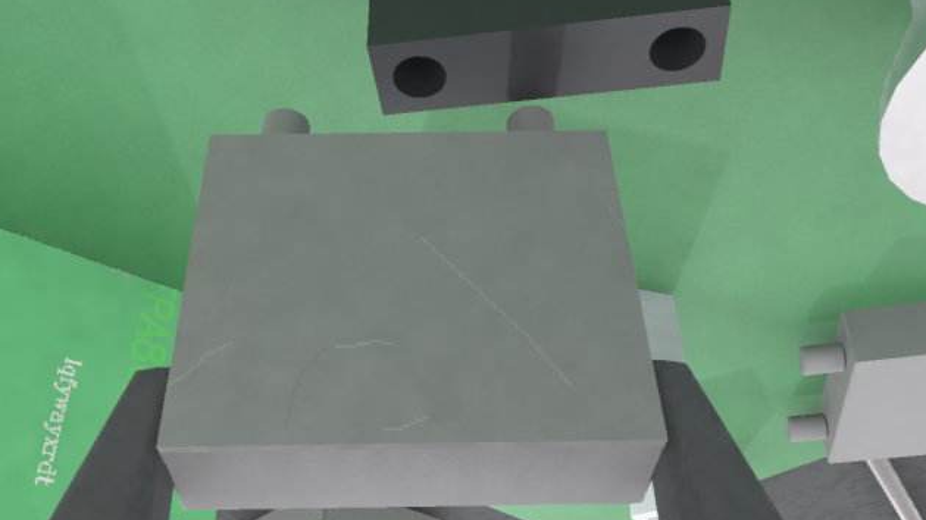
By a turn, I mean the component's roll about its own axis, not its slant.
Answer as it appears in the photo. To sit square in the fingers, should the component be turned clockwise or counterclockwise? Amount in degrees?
0 deg
